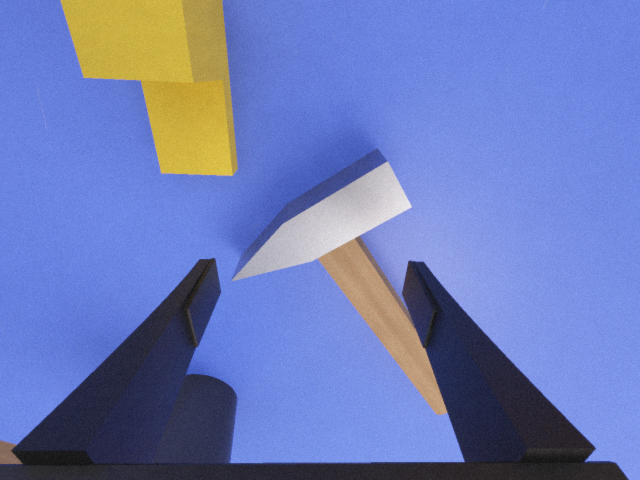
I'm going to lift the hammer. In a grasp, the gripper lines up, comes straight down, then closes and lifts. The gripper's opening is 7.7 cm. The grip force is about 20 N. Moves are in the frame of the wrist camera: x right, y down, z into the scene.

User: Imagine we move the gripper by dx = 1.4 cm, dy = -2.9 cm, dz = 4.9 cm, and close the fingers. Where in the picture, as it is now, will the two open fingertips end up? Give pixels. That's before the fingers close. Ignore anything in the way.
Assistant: [271, 213] and [405, 215]

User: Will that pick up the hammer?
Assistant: No.

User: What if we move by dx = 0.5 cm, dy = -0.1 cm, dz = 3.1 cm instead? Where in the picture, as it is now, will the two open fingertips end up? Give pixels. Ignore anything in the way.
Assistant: [249, 267] and [397, 268]

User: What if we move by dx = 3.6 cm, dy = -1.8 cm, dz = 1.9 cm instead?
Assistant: [309, 232] and [469, 234]

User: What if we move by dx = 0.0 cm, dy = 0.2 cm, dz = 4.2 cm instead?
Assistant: [244, 269] and [383, 270]

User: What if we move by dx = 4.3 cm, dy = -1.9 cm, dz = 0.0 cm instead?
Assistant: [322, 230] and [507, 232]

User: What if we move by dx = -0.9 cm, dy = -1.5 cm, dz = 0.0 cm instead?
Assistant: [197, 238] and [383, 240]

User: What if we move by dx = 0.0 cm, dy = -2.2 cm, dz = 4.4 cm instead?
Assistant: [245, 226] and [382, 228]
